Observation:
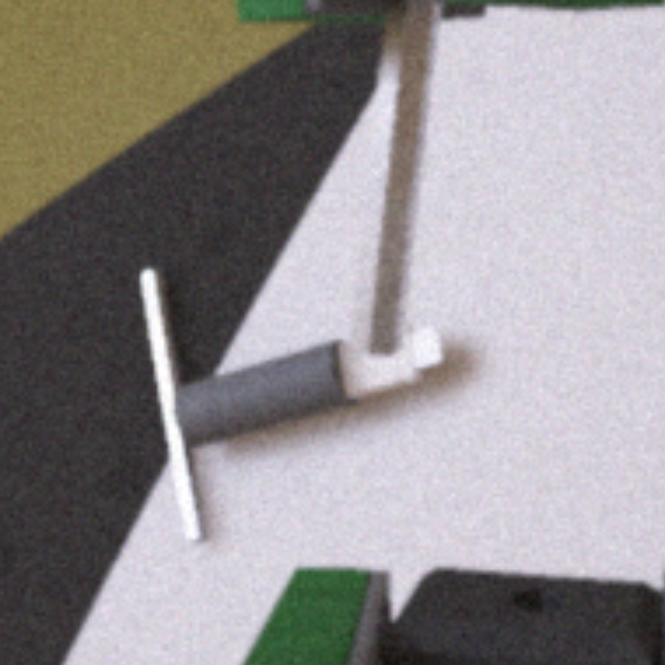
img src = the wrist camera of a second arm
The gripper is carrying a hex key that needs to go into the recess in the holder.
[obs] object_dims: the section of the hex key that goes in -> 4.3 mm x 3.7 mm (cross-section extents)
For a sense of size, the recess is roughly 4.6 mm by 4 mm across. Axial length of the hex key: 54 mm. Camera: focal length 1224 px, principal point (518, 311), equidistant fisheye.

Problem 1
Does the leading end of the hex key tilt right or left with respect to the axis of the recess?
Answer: left
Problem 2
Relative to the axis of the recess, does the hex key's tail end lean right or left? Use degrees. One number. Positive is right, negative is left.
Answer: 7
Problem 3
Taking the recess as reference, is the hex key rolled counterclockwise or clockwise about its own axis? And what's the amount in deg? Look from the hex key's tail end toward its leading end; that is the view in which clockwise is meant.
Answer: Hard to tell from this view: probably between 29 degrees clockwise and 3 degrees counterclockwise. I'd look again from closer, or from another side.
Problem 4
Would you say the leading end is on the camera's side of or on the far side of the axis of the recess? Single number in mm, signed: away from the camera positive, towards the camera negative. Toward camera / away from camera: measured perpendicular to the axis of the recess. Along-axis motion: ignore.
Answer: 7.8
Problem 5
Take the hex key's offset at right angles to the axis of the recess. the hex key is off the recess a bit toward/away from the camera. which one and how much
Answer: away, 7.8 mm
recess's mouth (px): (537, 600)
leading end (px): (376, 351)
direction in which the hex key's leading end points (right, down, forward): [-0.13, 0.97, 0.20]
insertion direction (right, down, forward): [-0.01, 0.98, 0.19]
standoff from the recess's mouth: 18.8 mm
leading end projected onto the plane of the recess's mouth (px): (381, 564)
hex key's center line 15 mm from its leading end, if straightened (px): (373, 167)
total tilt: 7 degrees
